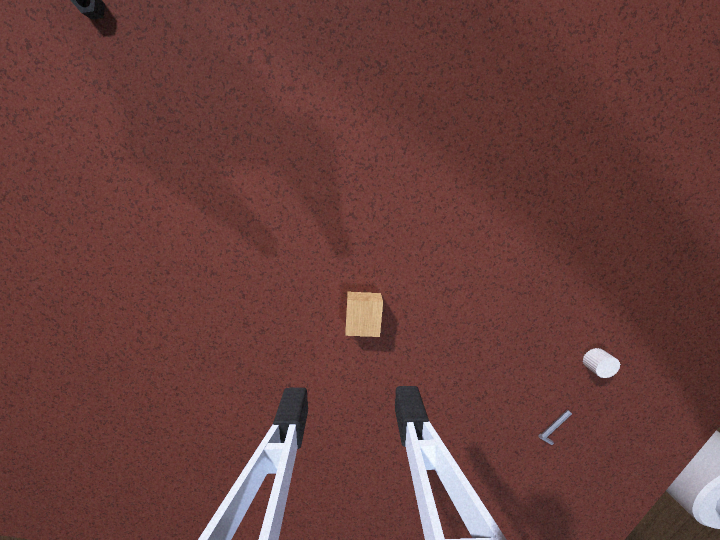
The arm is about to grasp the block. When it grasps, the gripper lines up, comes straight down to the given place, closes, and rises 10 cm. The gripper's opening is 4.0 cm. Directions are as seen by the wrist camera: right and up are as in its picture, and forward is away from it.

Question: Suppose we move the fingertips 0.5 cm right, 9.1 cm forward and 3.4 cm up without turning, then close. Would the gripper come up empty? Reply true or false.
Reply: false

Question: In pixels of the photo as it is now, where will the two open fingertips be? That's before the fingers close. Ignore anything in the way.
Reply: [335, 301] and [386, 301]

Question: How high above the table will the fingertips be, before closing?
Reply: 0.8 cm

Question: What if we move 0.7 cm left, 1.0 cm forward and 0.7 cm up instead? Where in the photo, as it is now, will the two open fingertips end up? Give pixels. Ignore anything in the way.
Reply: [298, 374] and [378, 373]

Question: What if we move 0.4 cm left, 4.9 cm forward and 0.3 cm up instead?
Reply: [316, 358] and [378, 357]

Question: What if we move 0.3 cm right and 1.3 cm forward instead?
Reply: [319, 387] and [398, 386]

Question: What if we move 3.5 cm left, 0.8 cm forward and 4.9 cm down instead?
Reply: [240, 492] and [322, 489]

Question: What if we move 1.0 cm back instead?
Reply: [303, 411] and [398, 410]

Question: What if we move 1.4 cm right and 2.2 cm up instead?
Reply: [338, 350] and [425, 349]

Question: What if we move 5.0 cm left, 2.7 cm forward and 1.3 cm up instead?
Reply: [228, 352] and [300, 352]

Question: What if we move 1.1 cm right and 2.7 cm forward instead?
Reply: [337, 376] and [408, 375]
